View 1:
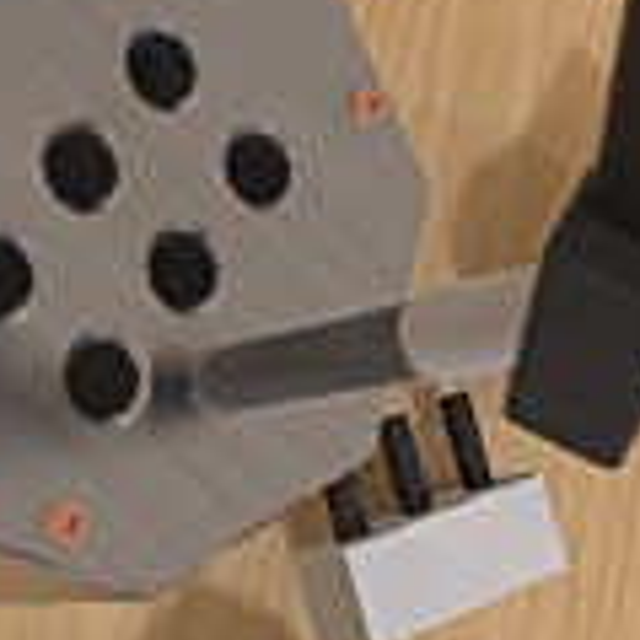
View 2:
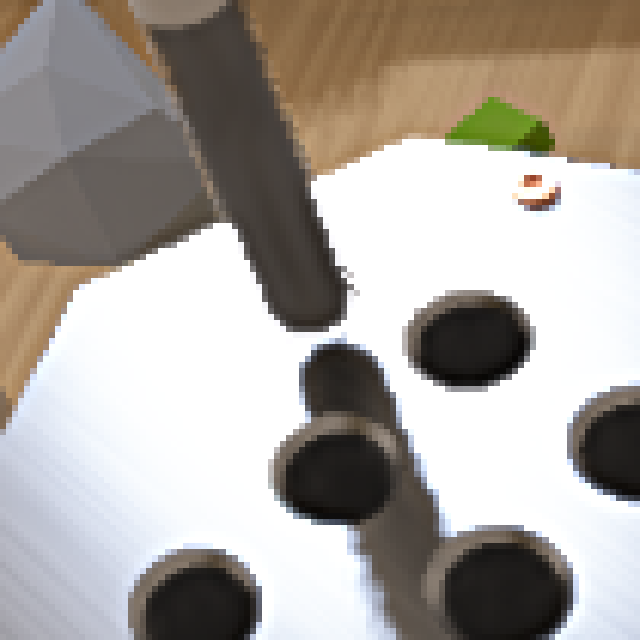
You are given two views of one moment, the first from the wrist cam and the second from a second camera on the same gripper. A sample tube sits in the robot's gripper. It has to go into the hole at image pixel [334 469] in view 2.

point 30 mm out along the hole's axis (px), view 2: [227, 218]
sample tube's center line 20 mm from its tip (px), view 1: [324, 359]
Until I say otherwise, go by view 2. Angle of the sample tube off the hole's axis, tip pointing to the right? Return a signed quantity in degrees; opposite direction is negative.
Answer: 0
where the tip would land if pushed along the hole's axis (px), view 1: [201, 385]
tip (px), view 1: [219, 382]
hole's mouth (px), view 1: [188, 268]
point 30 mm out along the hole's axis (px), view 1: [346, 219]
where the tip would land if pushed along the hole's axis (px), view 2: [325, 340]
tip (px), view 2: [313, 312]
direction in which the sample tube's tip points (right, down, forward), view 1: [-0.53, 0.16, 0.84]
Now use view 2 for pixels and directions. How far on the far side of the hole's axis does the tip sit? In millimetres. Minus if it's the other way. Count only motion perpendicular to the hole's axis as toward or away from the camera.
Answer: 12
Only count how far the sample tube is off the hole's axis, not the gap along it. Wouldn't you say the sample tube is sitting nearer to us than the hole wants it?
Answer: No
